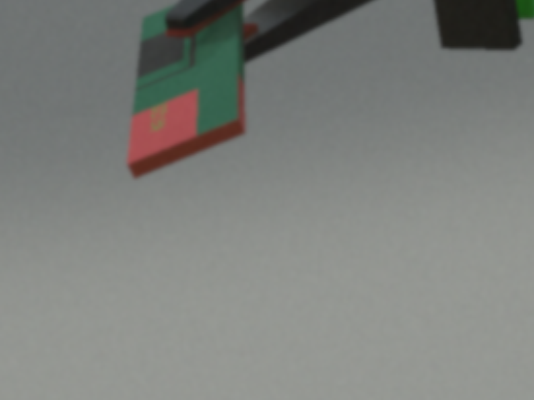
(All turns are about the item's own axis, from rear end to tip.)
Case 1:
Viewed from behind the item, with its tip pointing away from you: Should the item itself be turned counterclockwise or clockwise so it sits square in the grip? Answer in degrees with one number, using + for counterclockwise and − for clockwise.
13
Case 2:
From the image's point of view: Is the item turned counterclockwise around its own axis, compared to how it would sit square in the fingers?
yes
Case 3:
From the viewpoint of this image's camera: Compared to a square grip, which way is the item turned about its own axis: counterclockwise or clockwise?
counterclockwise
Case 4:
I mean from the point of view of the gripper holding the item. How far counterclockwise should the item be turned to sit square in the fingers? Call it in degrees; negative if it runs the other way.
13
